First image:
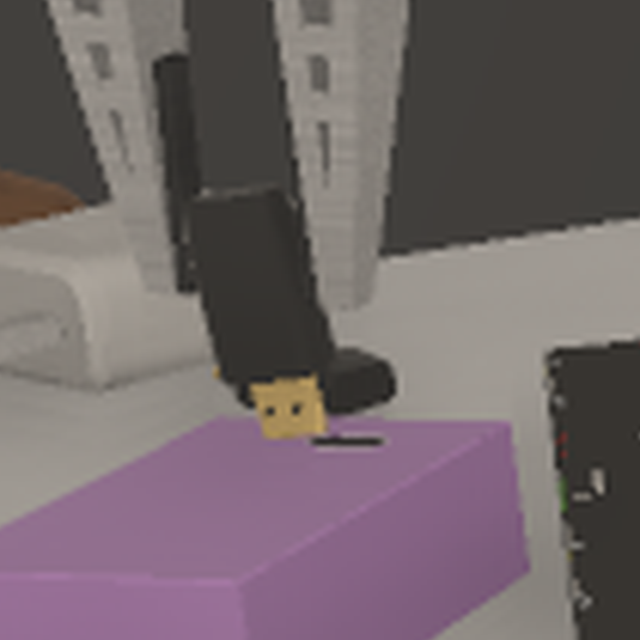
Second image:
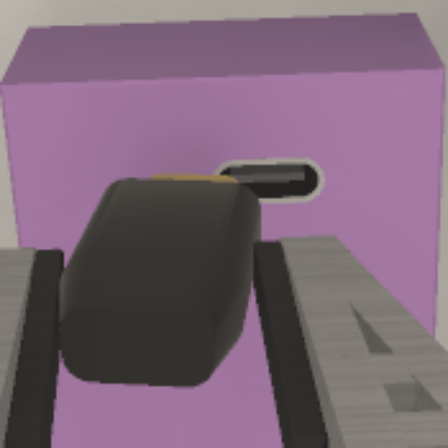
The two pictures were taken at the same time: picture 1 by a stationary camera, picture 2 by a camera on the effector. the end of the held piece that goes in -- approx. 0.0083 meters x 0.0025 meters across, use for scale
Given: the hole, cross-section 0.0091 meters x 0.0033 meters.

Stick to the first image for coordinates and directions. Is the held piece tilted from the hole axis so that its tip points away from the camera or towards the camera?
Towards
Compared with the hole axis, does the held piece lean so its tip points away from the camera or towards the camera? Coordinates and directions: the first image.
Towards
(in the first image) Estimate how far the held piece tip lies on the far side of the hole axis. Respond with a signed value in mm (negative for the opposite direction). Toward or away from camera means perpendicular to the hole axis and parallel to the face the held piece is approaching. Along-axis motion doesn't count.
3.6
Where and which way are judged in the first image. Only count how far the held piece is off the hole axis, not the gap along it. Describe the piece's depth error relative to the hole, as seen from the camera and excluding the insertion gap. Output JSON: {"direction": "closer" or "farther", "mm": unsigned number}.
{"direction": "farther", "mm": 3.6}
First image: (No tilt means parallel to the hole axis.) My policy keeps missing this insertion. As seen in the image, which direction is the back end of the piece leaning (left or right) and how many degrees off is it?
Left, 6 degrees
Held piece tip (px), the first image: x=296, y=435
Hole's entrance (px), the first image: x=348, y=441
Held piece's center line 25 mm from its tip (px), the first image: x=240, y=219
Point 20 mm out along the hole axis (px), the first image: x=322, y=267
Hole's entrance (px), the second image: x=267, y=181
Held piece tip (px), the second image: x=193, y=186
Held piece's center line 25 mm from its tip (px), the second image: x=144, y=325
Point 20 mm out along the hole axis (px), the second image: x=277, y=286
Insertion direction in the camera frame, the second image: [-0.01, -0.42, 0.91]
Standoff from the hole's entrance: 0.6 mm
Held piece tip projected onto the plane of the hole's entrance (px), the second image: x=194, y=183
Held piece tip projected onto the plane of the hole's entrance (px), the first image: x=297, y=440
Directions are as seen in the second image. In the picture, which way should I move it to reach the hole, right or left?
right
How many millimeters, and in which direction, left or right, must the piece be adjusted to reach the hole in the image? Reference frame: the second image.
6.6 mm, right
